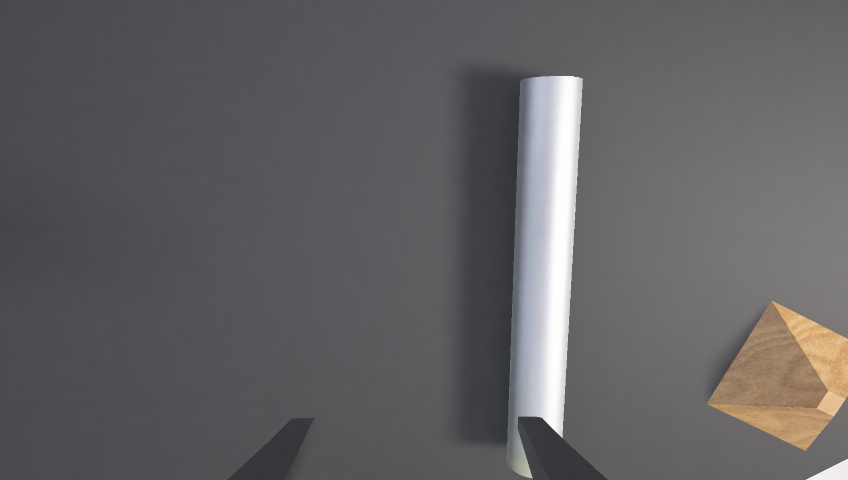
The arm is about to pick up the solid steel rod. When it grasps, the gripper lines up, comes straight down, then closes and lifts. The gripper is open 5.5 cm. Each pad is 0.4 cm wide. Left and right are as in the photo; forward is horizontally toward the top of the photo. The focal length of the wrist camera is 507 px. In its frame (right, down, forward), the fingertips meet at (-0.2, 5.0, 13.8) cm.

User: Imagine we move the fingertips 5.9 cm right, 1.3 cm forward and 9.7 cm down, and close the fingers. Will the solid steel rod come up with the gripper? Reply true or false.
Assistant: true

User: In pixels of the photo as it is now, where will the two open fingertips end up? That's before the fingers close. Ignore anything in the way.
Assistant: (485, 282) and (605, 281)

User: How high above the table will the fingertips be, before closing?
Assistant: 0.7 cm

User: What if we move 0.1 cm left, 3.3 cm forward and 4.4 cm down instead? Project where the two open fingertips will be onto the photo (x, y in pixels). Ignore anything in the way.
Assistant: (334, 267) and (493, 267)

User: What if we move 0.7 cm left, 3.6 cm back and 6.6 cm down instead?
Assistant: (332, 418) and (466, 417)

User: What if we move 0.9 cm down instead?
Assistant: (321, 407) and (512, 406)
